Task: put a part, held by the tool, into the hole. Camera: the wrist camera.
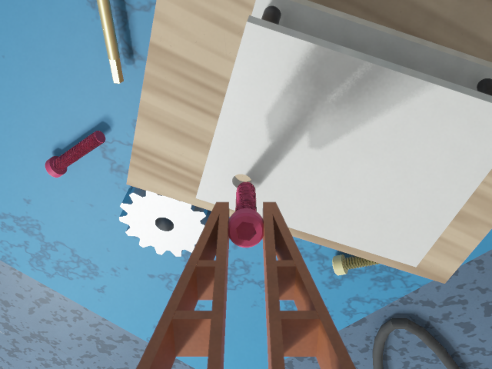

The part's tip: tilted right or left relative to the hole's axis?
Left

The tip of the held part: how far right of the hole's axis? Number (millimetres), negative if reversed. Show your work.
Tip at (246, 190), hole at (241, 181)
Gap along the axis ≈ 2.2 mm
Pushed straight in, it lands at (247, 185)
Its miss has a component of 6.0 px right
Scale that way ≈ 3.24 px/mm
Offset = 6.0 / 3.24 = 1.9 mm
Answer: 1.9

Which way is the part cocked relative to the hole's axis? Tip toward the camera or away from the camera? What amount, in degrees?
25 degrees away

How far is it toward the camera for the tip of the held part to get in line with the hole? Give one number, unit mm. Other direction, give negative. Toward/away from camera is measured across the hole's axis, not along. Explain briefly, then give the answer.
Tip at (246, 190), hole at (241, 181)
Gap along the axis ≈ 2.2 mm
Pushed straight in, it lands at (247, 185)
Its miss has a component of 2.5 px away from the camera
Scale that way ≈ 2.43 px/mm
Offset = 2.5 / 2.43 = 1.0 mm
Answer: 1.0

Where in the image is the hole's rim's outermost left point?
(232, 179)

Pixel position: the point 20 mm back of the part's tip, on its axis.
(246, 212)

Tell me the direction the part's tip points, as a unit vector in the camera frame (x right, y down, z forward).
[0.00, -0.29, 0.96]
